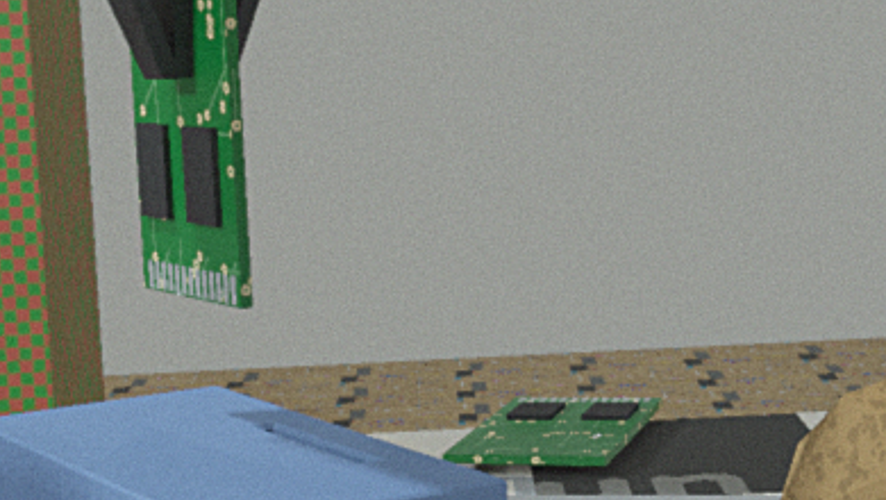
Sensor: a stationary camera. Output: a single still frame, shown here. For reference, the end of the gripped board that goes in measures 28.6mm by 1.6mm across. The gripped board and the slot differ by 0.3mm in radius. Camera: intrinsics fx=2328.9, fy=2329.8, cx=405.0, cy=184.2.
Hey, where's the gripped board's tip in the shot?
[196, 297]
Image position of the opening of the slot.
[315, 442]
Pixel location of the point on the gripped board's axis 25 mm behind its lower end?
[185, 102]
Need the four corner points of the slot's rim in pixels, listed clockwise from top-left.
[257, 425], [272, 423], [377, 459], [361, 462]
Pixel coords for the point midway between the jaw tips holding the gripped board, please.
[190, 77]
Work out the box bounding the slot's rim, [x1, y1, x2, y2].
[257, 423, 377, 462]
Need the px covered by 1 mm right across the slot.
8.0
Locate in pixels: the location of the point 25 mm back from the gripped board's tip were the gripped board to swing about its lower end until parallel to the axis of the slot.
[185, 102]
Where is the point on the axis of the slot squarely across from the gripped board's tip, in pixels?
[307, 302]
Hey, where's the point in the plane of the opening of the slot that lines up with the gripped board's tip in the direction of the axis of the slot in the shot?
[204, 433]
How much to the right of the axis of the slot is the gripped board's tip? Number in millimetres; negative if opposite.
-13.8
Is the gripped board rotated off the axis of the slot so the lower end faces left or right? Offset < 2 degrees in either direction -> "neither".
neither
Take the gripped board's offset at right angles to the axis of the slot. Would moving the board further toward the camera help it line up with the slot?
Yes
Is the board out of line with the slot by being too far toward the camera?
No
